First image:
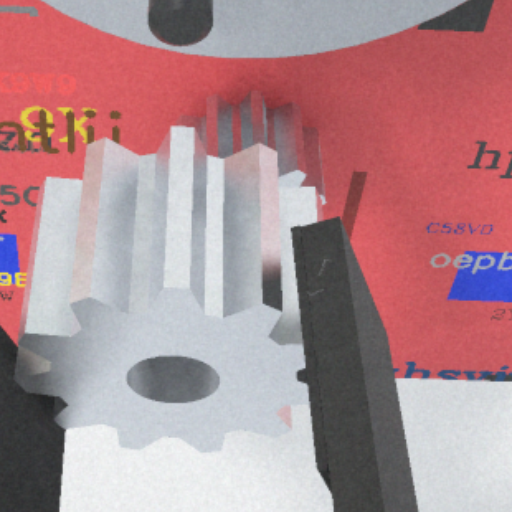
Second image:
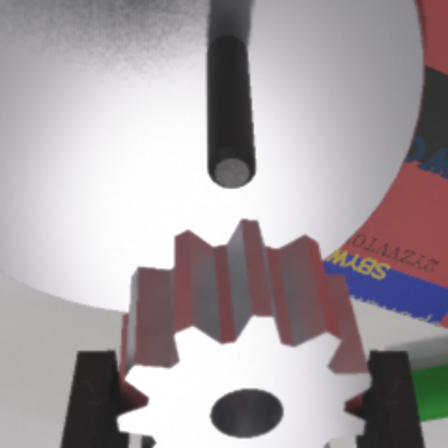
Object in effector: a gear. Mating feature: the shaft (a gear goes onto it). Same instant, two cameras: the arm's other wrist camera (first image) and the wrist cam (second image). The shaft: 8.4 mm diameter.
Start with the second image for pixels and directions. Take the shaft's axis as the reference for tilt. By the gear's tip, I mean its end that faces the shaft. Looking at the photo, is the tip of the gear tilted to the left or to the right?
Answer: To the left.
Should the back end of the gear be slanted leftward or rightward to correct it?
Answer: It should be slanted leftward.
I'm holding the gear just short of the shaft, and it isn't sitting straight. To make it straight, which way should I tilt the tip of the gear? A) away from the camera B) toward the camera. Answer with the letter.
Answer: B
